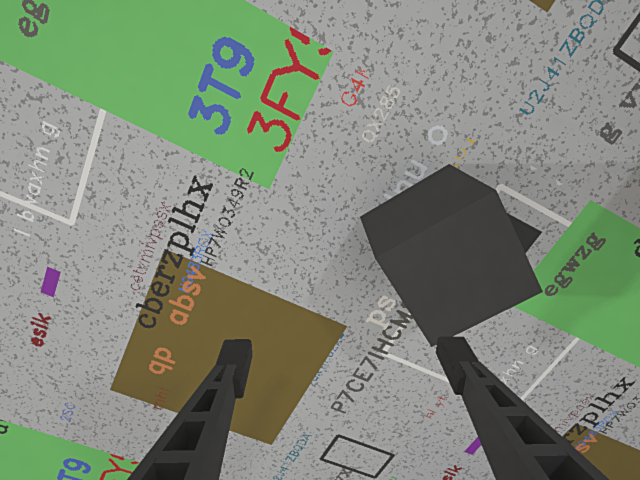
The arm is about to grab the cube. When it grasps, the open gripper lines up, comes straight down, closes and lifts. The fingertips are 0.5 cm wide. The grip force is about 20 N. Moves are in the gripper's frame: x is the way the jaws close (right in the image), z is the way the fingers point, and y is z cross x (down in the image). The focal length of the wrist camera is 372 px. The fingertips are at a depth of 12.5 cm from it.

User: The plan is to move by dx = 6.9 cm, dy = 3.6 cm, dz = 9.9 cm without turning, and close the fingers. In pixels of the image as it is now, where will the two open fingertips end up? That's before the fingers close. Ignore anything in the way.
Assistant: [391, 290] and [491, 289]

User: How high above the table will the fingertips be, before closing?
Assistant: 2.4 cm

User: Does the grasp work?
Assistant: No.
